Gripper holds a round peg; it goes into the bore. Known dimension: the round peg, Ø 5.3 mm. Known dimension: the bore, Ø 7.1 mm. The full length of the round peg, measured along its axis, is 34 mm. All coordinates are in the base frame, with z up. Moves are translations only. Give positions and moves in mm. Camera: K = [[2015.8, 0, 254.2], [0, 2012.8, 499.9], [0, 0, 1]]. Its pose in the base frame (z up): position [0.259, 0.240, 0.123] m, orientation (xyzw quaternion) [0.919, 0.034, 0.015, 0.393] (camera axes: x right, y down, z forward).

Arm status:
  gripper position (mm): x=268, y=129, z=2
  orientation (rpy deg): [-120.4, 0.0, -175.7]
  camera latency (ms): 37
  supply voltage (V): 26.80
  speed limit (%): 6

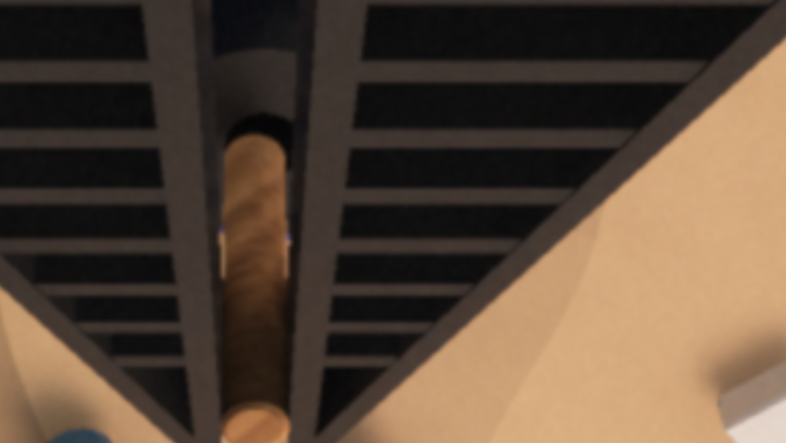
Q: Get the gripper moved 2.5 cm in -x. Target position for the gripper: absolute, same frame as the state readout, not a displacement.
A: x=243, y=129, z=2
